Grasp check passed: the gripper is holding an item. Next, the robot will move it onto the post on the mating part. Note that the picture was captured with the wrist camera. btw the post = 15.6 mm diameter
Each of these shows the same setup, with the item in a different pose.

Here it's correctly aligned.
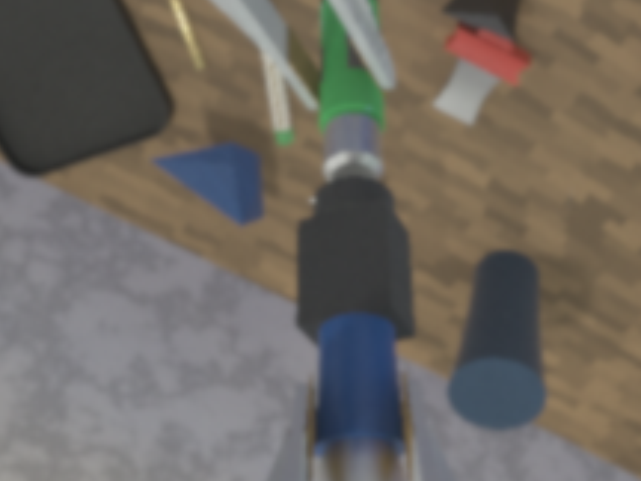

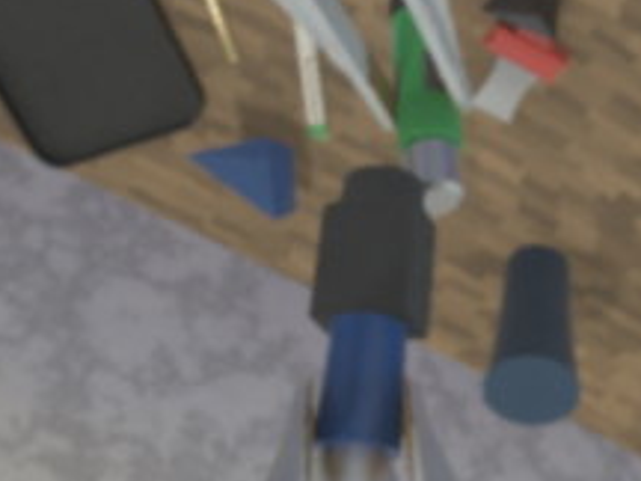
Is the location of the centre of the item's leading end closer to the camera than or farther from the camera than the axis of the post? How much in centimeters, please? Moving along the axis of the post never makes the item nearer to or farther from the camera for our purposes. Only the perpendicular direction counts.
closer, 1.09 cm
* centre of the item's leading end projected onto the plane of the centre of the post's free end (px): (383, 181)
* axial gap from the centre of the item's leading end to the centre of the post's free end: 0.16 cm

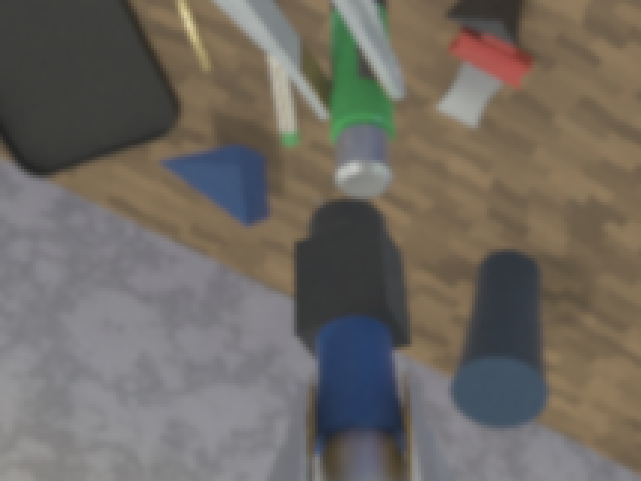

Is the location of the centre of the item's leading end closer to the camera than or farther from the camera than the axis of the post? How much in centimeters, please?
farther, 0.24 cm
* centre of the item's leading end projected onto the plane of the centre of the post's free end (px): (346, 190)
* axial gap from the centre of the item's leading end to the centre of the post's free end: 1.18 cm
